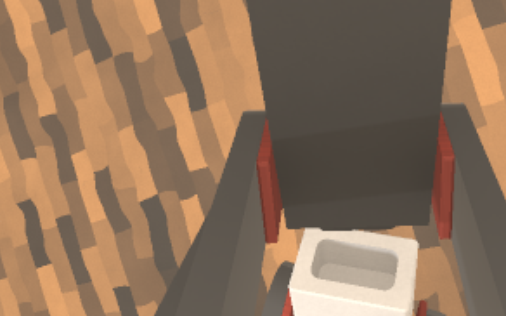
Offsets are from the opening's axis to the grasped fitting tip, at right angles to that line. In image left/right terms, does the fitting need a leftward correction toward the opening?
Yes
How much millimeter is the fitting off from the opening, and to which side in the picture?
1 mm to the right
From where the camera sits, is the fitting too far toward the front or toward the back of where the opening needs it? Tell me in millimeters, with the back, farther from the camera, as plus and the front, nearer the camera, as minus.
+5 mm
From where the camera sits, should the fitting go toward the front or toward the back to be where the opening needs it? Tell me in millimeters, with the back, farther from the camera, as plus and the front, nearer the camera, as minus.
-5 mm
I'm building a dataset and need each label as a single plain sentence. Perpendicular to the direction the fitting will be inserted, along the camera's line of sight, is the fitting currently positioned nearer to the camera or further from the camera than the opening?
It is positioned further from the camera.
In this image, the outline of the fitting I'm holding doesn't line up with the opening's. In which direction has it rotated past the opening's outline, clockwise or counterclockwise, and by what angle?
Counterclockwise, 13°.
